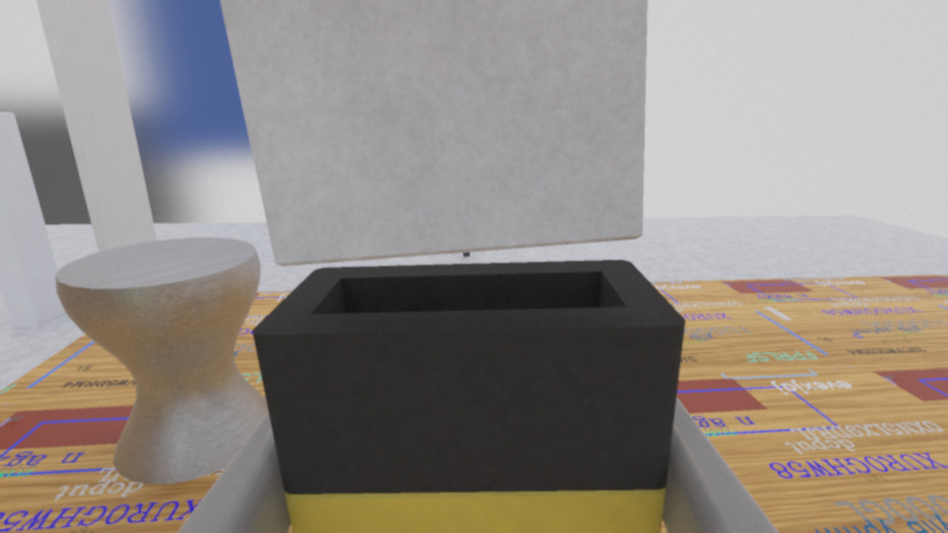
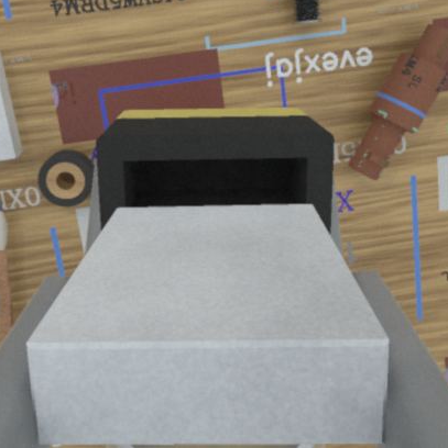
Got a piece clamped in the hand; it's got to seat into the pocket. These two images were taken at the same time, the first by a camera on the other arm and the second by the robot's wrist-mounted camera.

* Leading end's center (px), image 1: (459, 240)
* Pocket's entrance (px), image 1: (468, 291)
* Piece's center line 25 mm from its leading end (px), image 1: (439, 25)
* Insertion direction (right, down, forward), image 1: [0.03, 0.95, 0.32]
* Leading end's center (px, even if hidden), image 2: (215, 235)
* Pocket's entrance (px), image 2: (215, 189)
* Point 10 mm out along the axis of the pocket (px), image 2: (217, 202)
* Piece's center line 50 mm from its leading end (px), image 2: (208, 369)
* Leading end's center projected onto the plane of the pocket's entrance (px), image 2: (213, 219)
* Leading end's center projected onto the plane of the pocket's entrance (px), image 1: (462, 311)
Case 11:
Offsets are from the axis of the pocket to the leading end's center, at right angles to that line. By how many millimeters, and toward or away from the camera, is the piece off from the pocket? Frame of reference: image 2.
7.5 mm away from the camera.
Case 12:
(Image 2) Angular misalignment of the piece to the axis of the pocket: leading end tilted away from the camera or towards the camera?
Away
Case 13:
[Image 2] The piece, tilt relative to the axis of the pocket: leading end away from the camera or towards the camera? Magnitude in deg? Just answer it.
Away, 2°
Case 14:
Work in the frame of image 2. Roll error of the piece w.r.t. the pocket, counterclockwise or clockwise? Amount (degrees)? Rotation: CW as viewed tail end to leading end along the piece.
Counterclockwise, 1°
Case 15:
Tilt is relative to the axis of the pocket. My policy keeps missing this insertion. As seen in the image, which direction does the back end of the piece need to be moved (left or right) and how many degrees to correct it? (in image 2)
Right, 3 degrees
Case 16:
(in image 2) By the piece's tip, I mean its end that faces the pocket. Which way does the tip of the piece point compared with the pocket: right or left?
Right
